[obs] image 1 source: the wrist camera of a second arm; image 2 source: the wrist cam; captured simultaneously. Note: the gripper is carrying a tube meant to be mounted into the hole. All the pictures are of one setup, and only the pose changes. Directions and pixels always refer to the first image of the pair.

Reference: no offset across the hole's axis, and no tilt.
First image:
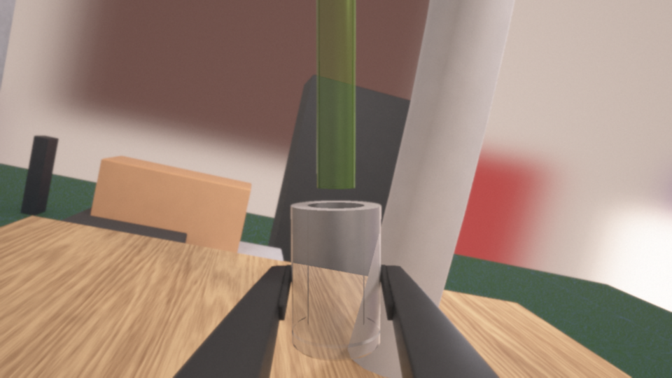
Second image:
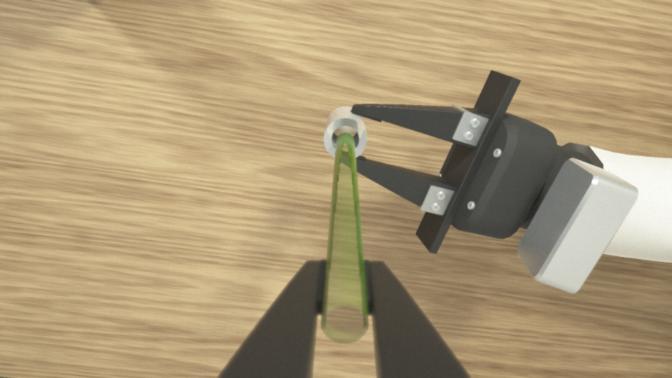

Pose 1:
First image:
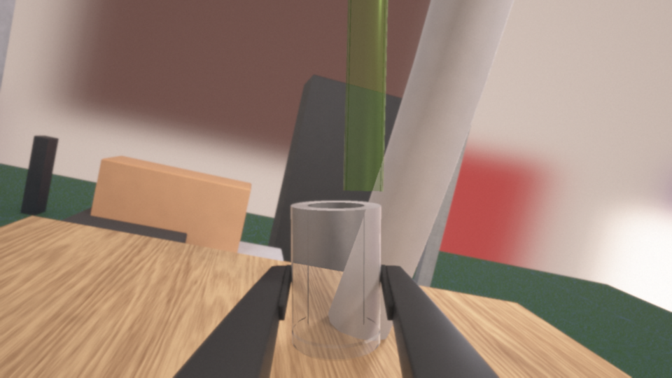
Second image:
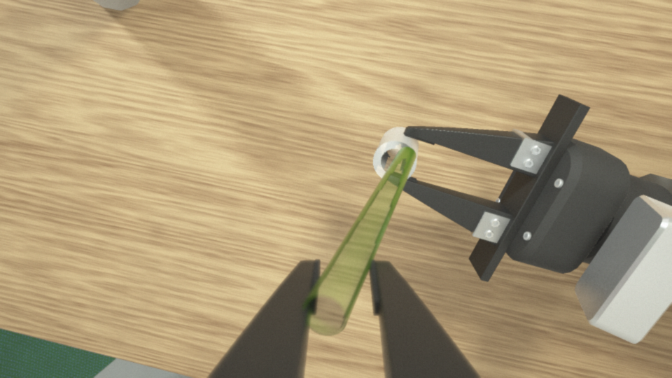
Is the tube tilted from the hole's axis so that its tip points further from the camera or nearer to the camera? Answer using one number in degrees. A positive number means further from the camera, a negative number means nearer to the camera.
-4
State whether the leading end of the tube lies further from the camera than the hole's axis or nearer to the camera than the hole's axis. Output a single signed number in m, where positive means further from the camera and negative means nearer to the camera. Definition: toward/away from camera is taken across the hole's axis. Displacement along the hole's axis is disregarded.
-0.0041
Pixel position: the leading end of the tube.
(363, 190)
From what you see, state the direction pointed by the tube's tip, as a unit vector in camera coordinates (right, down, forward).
[-0.02, 1.00, 0.00]

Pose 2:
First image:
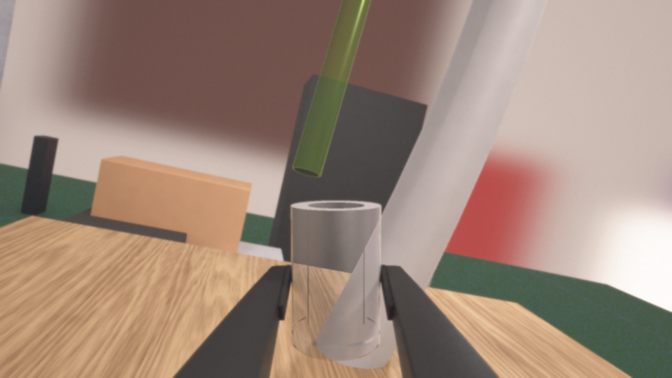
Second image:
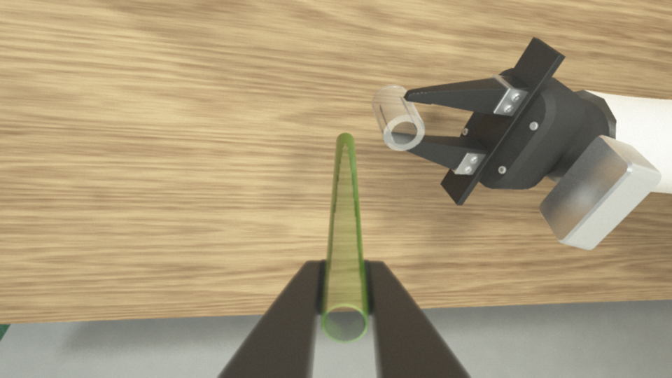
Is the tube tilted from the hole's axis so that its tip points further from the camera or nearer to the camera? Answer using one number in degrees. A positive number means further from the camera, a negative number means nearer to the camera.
-14
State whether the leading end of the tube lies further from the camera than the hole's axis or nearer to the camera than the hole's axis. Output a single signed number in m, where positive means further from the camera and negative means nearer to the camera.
+0.0314
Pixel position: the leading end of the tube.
(306, 172)
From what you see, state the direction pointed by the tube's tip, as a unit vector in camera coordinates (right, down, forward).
[-0.26, 0.95, -0.17]

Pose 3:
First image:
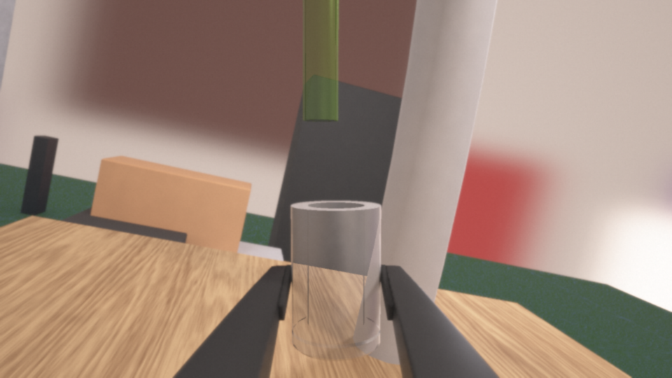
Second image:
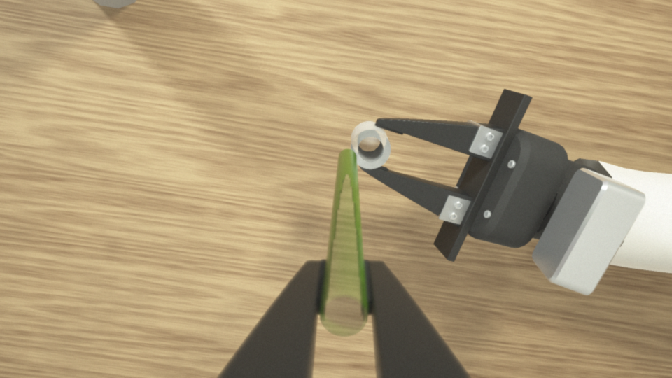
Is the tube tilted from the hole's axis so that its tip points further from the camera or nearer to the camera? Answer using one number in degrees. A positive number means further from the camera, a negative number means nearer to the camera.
+1
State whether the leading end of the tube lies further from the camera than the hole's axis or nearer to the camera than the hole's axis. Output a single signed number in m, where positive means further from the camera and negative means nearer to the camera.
+0.0120
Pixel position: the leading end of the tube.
(320, 120)
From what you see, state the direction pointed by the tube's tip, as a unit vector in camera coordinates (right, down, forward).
[0.00, 1.00, 0.08]
